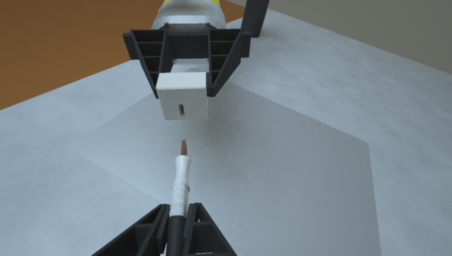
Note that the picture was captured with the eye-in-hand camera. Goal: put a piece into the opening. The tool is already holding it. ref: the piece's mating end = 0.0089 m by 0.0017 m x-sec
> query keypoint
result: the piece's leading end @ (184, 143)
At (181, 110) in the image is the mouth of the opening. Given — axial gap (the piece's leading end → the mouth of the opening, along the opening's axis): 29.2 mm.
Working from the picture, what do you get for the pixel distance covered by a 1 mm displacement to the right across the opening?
1.6
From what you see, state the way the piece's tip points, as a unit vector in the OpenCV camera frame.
[-0.07, -0.73, 0.68]
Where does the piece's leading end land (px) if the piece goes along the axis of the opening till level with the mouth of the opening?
(187, 108)
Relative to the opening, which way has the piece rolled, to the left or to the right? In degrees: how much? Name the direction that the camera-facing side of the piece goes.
0 deg
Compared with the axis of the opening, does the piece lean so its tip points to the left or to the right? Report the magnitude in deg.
0 deg
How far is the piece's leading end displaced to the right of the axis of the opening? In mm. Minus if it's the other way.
+3.7
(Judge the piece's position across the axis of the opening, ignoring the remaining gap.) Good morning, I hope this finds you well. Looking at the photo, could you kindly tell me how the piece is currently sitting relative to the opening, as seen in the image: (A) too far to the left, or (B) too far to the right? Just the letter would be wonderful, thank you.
B
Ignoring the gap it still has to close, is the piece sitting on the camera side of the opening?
Yes
